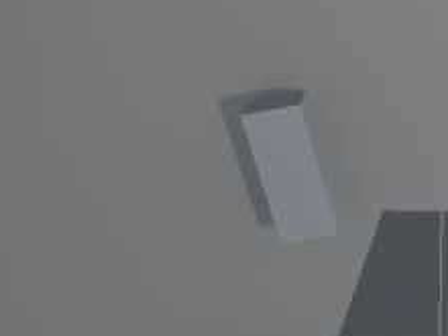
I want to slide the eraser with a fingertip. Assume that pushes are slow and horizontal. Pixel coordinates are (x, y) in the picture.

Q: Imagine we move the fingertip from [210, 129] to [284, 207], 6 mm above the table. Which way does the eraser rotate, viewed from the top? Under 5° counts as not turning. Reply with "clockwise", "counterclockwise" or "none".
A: counterclockwise
